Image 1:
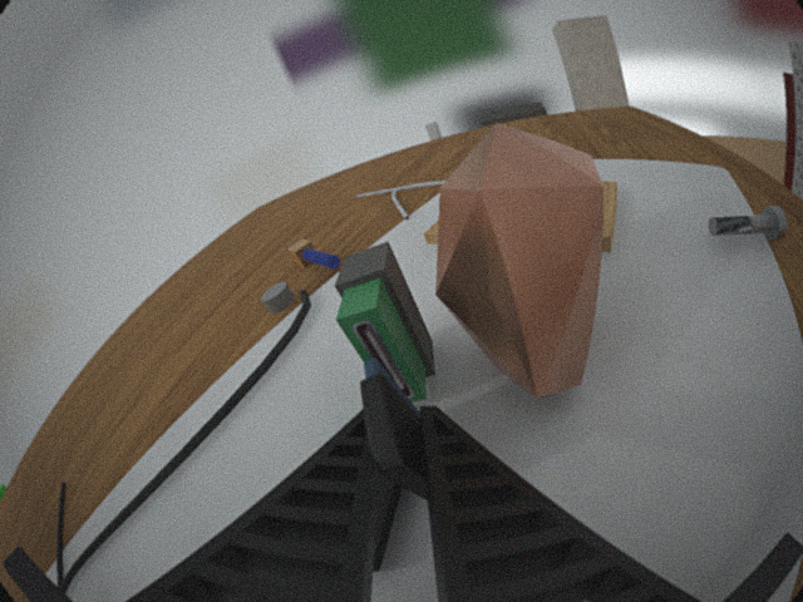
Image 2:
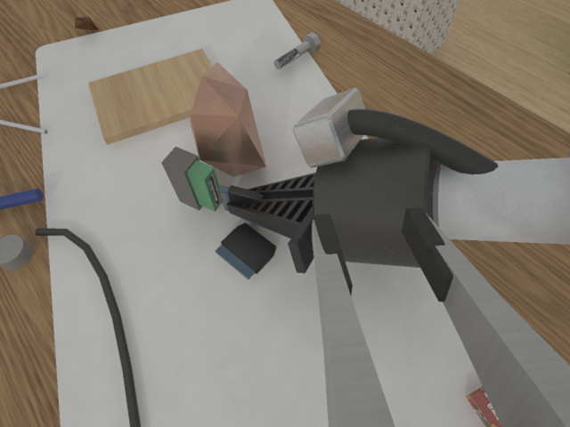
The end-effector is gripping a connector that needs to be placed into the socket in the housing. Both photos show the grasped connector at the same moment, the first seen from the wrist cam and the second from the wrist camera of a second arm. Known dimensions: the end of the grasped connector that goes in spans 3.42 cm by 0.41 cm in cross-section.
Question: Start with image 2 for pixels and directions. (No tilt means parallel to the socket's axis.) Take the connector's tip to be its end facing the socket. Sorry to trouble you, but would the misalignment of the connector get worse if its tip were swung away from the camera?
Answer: No
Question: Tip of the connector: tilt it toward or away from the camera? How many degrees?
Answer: Away, 8°
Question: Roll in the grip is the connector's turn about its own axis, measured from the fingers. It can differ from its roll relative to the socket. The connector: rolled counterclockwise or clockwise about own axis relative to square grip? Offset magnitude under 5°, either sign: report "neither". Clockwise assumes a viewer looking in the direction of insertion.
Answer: Counterclockwise
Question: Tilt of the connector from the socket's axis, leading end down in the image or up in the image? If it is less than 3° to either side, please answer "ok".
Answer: Down
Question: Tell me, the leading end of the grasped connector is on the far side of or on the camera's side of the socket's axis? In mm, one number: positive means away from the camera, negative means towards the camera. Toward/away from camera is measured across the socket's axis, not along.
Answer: 5.9
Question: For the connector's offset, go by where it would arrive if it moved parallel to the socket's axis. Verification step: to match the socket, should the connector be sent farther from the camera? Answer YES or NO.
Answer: NO
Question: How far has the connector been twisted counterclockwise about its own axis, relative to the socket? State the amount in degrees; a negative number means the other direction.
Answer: 3
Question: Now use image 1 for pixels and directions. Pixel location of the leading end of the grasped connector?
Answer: (395, 391)
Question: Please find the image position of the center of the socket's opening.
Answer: (386, 365)
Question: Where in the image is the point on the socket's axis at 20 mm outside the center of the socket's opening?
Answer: (382, 420)
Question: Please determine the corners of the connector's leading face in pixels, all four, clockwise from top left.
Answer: (361, 362), (374, 356), (421, 413), (410, 418)
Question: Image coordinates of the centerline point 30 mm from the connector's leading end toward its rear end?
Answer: (417, 481)
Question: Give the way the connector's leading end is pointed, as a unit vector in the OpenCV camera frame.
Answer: [-0.19, -0.55, 0.81]
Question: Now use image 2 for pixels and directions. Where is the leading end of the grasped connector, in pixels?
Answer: (222, 198)
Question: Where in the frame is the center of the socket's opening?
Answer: (214, 190)
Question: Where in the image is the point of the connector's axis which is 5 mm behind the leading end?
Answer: (229, 199)
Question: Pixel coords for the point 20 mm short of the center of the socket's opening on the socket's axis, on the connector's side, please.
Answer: (237, 201)
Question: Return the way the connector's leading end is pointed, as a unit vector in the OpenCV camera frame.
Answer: [-0.96, -0.26, 0.12]
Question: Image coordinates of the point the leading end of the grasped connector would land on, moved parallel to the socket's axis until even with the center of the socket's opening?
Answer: (216, 195)
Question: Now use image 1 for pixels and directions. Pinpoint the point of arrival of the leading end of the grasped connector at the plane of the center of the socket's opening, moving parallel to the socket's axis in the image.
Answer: (395, 377)
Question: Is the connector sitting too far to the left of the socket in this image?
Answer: No
